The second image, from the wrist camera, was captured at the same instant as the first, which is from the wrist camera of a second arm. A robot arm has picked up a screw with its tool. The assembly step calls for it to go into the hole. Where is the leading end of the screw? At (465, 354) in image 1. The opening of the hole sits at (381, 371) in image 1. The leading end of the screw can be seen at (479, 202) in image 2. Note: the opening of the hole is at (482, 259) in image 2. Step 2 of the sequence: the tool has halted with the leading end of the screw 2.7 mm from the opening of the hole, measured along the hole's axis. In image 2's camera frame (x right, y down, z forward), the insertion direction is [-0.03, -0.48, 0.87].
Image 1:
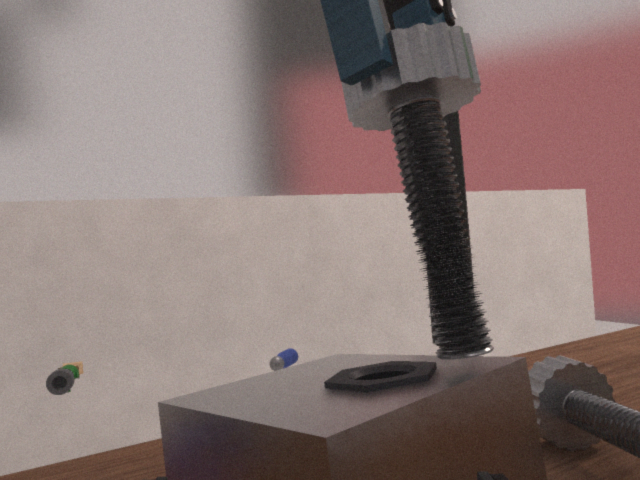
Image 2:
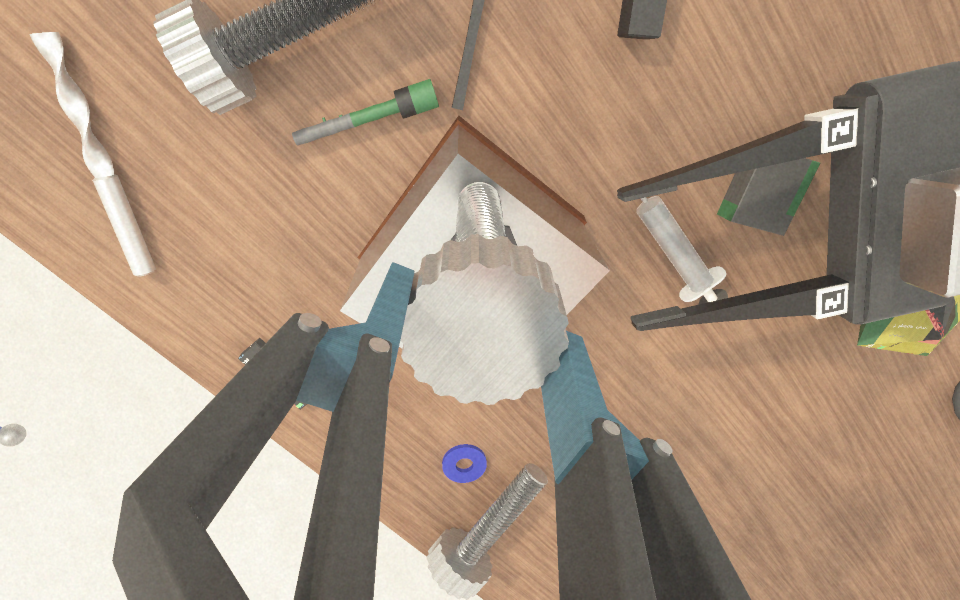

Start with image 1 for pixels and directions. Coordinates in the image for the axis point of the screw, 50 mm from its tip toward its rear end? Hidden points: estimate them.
(435, 212)
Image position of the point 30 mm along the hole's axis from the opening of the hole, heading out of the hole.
(368, 286)
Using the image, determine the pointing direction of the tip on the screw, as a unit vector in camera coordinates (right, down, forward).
[0.18, 0.98, -0.12]
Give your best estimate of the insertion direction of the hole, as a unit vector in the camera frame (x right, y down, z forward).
[0.14, 0.99, -0.09]
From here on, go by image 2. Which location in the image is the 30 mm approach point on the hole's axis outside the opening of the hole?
(484, 288)
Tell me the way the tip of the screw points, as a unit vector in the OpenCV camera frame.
[-0.01, -0.52, 0.85]
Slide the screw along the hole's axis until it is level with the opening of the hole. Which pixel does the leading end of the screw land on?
(479, 200)
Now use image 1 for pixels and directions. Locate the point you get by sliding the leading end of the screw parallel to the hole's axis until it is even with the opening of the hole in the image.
(466, 361)
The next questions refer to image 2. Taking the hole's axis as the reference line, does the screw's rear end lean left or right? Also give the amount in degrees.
left, 1 degree
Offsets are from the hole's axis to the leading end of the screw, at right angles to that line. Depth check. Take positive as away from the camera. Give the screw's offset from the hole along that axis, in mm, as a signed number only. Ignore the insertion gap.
-29.3
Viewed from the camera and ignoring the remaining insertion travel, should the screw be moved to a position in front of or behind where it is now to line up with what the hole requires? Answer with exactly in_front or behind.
behind
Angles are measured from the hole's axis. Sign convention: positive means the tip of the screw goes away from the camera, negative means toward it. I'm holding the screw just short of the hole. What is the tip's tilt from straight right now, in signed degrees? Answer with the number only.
-2
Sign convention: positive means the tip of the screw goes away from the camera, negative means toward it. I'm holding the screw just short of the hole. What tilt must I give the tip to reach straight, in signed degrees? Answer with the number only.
2
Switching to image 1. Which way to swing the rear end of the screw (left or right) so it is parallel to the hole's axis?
right
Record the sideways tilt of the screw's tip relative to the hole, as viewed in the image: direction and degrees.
Right, 2°
